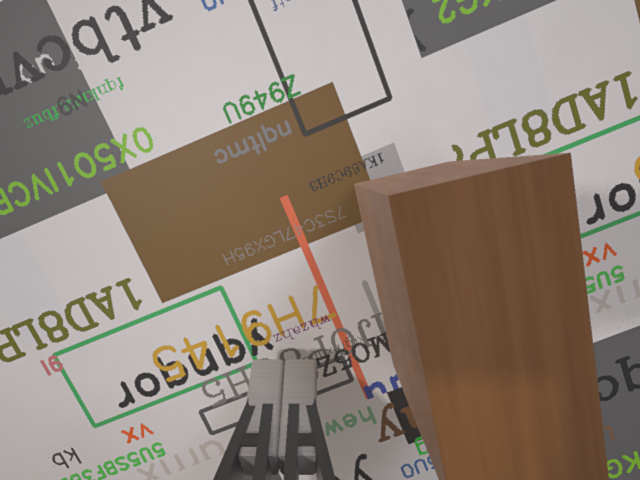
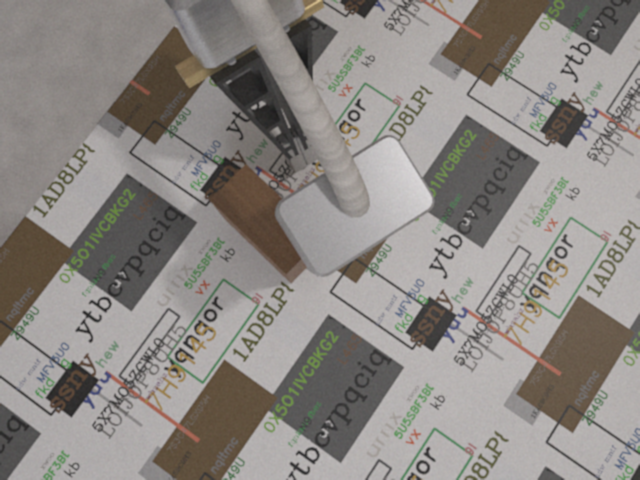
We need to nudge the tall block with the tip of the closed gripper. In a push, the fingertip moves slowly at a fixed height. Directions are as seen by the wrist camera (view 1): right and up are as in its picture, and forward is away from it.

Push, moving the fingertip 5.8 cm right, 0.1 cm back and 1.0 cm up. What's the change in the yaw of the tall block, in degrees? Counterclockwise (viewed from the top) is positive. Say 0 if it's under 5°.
44
